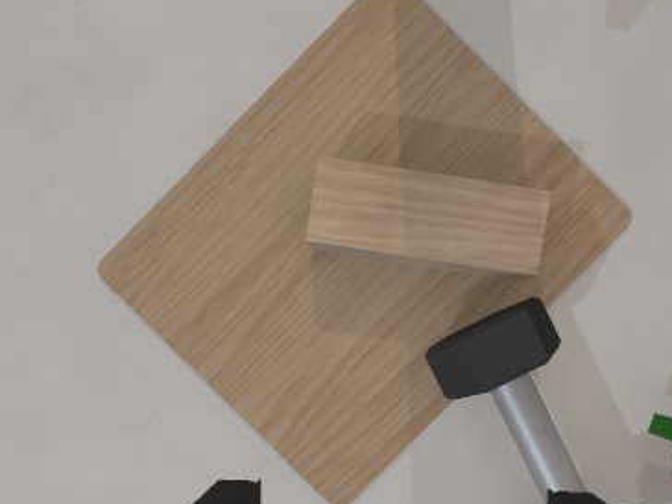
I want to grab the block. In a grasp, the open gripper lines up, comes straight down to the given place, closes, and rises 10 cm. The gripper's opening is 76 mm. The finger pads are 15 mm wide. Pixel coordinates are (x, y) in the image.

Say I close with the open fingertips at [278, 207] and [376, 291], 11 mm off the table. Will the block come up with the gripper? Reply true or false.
false
